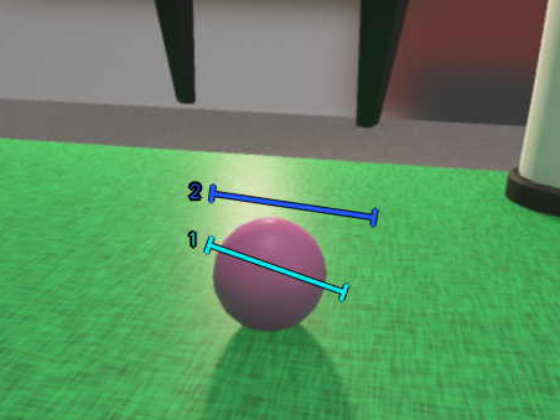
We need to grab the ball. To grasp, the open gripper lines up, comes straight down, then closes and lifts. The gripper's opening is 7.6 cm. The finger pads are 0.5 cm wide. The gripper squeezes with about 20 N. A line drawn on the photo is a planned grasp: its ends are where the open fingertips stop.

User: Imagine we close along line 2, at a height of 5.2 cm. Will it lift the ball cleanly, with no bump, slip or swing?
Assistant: No
